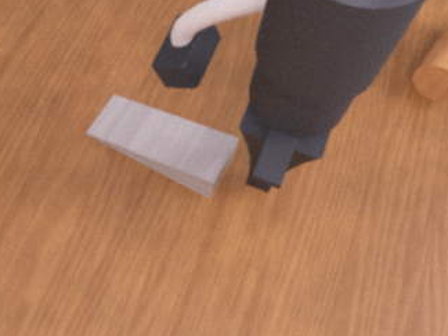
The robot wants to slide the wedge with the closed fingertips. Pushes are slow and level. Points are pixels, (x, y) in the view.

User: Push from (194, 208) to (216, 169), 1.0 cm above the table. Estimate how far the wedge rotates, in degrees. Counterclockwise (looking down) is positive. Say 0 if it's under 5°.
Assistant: 24
